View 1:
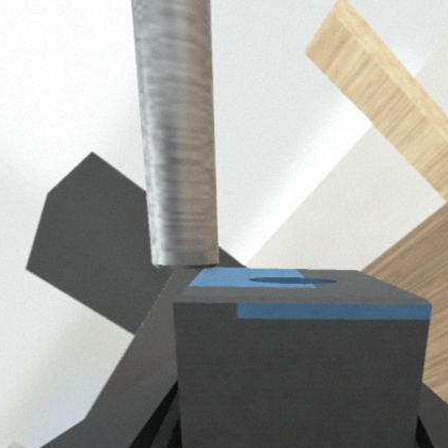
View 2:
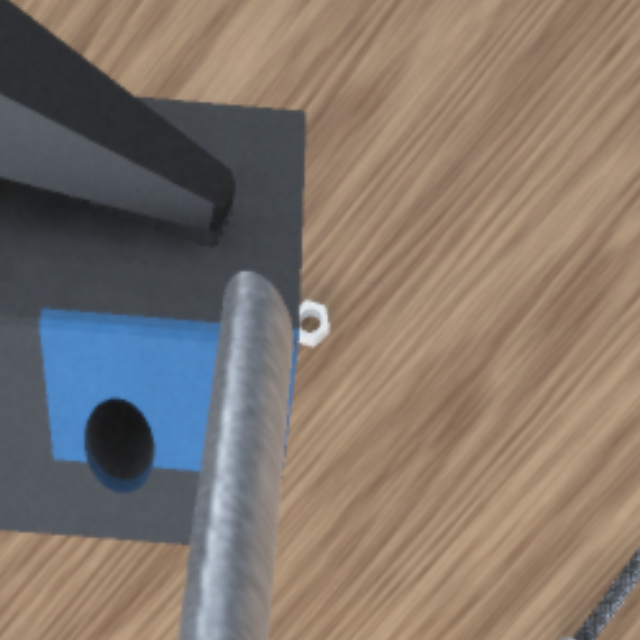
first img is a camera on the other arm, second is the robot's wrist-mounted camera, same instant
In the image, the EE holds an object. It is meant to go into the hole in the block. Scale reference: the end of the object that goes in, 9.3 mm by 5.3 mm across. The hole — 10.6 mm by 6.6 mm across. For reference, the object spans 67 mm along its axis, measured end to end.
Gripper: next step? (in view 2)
Turn the object 22 deg clockwise, as seen from its back end. Shift the object 11 mm left and 15 mm farther from the camera. Then push it straight in.
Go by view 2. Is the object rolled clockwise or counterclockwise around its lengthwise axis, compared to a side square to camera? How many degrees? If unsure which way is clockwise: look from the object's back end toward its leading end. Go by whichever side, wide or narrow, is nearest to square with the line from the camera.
23 deg counterclockwise
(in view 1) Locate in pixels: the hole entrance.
(292, 280)
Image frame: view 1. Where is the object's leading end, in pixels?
(186, 267)
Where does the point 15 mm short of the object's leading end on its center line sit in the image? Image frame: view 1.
(180, 147)
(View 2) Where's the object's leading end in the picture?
(259, 321)
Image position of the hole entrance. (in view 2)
(119, 447)
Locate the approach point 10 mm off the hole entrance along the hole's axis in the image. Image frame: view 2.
(108, 523)
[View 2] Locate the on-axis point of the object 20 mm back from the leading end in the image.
(241, 488)
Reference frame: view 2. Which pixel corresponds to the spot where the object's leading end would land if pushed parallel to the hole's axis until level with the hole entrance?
(259, 319)
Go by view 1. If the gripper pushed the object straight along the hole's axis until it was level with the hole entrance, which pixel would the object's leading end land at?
(186, 268)
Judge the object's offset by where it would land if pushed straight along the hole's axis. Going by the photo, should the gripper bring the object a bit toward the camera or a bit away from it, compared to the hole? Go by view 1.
A bit toward the camera, 12 mm.
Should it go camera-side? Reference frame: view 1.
Yes.
